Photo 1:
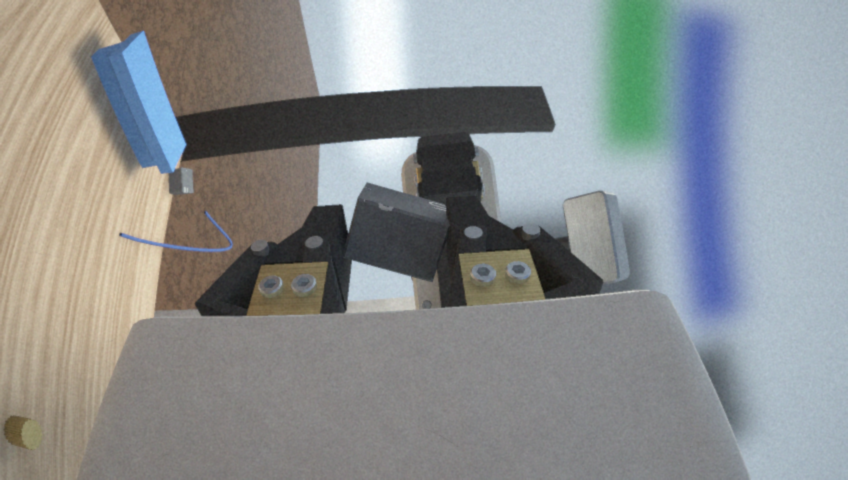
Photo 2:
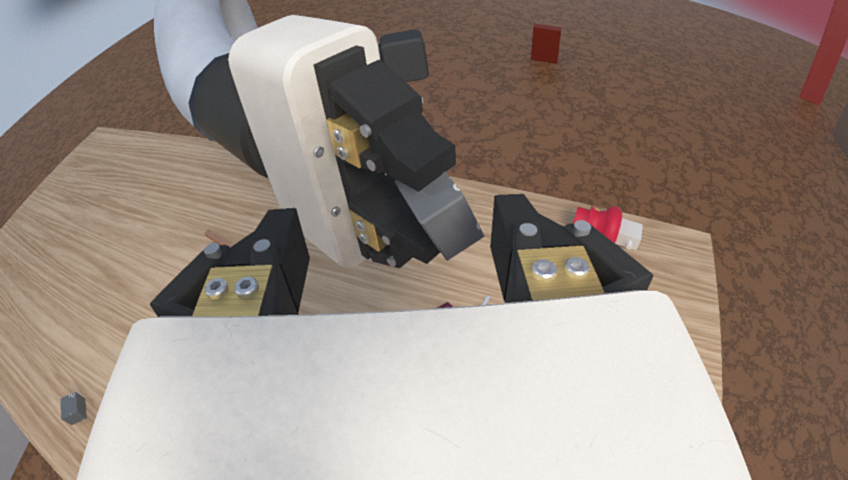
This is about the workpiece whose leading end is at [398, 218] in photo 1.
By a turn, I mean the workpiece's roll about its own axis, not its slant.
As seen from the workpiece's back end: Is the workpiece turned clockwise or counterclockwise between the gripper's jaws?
Clockwise

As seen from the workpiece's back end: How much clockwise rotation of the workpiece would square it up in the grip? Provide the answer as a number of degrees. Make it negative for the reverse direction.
-20
